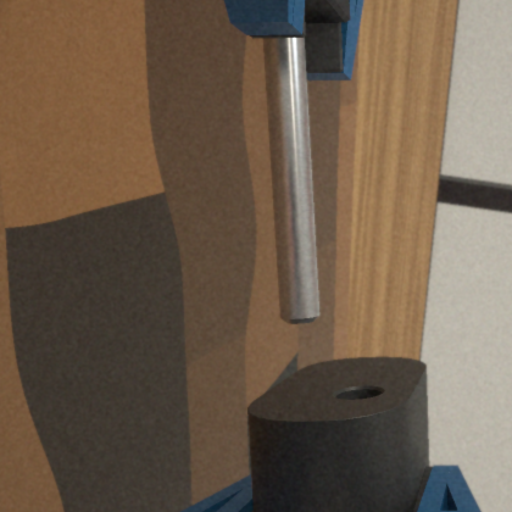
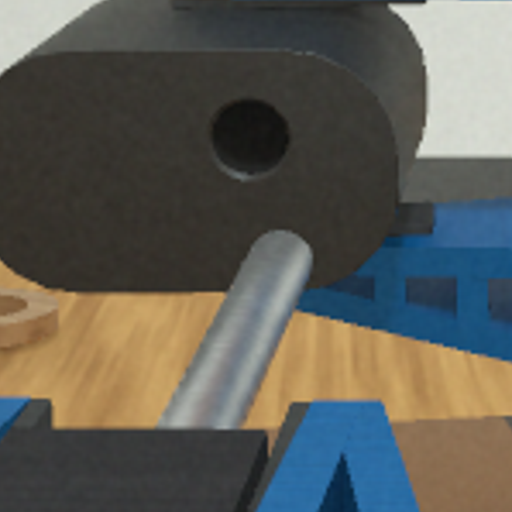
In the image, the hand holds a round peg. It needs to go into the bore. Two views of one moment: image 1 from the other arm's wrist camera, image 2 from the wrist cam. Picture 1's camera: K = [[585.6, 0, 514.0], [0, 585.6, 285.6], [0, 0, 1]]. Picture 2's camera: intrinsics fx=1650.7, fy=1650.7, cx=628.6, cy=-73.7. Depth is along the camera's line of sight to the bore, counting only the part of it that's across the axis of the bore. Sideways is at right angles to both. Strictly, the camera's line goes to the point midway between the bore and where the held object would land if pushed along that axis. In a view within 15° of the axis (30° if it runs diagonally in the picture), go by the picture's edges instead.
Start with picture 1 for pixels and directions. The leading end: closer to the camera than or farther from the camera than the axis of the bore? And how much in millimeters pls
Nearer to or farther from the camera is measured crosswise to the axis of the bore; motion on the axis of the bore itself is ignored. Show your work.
Picture 1: leading end at (300, 321), bore at (358, 392)
Picture 2: leading end at (282, 257), bore at (248, 139)
Let g be the gap along the axis, d the offset away from picture 1's camera, and s the offset to the right in picture 1
s ≈ -6.5 mm
In picture 1 it looks 8.7 mm out along the axis: 0.97 g + 0.26 d + 0.01 s = 8.7
In picture 2 it looks 5.5 mm out along the axis: 0.36 g + 0.73 d - 0.58 s = 5.5
Solving: g = 9.7 mm, d = -2.4 mm
Answer: 2.4 mm closer
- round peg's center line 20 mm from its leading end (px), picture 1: (290, 149)
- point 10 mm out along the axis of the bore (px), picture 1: (355, 314)
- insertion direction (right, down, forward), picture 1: [0.01, 1.00, 0.09]
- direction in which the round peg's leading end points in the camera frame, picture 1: [0.02, 1.00, 0.09]
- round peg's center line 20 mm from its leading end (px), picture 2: (219, 388)
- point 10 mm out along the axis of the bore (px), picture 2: (218, 183)
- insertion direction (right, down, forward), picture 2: [-0.02, -0.17, 0.98]
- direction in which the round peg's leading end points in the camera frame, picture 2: [-0.02, -0.18, 0.98]
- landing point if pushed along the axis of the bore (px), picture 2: (306, 209)
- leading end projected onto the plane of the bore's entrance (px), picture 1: (304, 402)
